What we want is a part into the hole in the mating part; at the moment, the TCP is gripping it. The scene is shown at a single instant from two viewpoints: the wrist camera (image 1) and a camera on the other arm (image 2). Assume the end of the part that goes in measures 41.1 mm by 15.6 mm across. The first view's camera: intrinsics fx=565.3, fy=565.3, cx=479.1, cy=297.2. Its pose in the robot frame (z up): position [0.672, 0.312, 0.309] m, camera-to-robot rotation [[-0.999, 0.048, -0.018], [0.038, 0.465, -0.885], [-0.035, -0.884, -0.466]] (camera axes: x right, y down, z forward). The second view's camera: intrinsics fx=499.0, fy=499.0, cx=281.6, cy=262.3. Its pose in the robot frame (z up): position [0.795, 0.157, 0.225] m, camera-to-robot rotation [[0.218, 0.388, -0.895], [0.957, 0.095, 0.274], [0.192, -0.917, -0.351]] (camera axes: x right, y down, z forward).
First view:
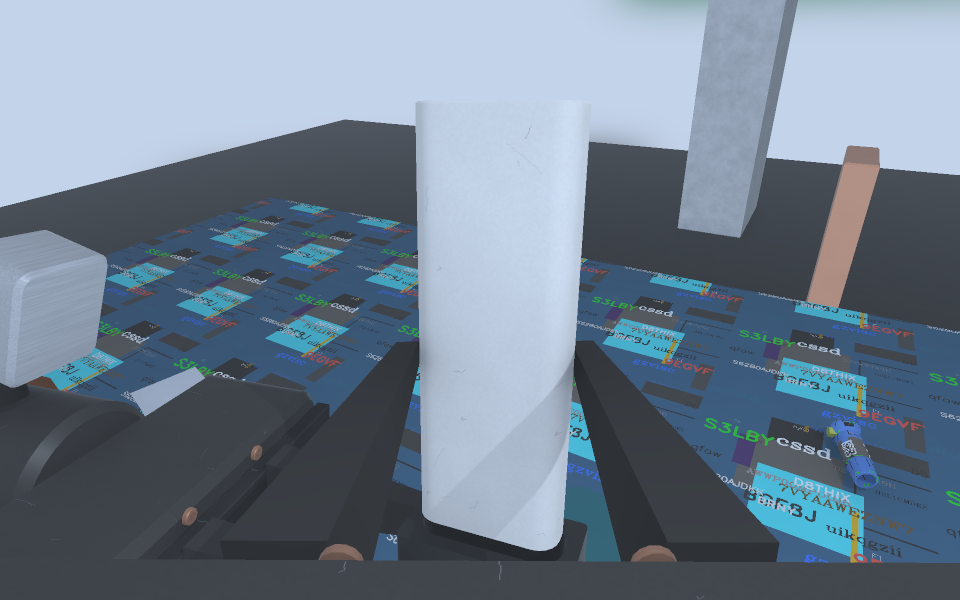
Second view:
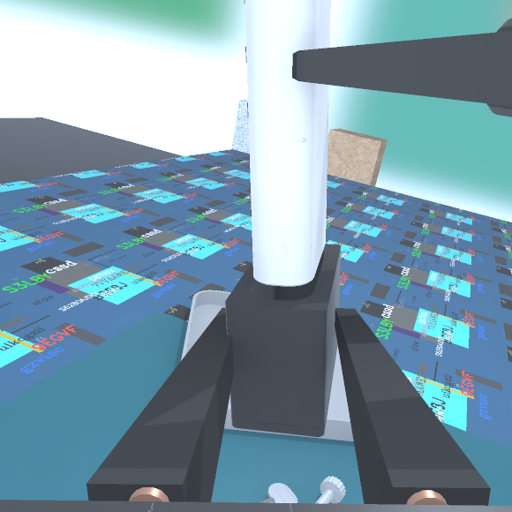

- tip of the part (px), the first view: (490, 519)
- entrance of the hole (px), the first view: (493, 529)
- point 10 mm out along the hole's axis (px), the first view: (493, 500)
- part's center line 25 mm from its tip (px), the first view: (492, 442)
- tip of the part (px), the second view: (292, 258)
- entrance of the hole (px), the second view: (291, 269)
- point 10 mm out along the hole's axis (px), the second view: (291, 236)
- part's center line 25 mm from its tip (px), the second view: (292, 170)
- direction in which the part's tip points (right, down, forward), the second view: [0.01, 0.94, 0.35]
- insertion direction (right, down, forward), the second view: [0.01, 0.94, 0.35]
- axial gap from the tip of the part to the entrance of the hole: 0.004 m
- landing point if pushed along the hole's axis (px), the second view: (292, 270)
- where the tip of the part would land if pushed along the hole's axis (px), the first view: (490, 530)
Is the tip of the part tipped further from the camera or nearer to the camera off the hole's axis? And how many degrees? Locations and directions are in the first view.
0°
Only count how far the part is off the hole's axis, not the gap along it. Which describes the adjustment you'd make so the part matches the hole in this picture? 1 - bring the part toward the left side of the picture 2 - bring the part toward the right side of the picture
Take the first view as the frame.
2
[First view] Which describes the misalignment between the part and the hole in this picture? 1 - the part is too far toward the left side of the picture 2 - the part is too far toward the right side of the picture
1
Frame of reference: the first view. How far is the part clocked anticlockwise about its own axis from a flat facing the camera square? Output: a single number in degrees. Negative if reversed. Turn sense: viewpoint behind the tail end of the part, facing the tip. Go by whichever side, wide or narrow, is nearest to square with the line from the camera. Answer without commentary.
-19
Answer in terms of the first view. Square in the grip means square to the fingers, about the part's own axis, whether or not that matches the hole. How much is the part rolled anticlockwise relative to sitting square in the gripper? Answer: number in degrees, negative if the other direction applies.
-20
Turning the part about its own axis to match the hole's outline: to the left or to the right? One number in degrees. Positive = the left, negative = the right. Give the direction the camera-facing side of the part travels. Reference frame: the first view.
0
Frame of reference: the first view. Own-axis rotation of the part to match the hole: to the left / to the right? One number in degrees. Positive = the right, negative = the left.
0
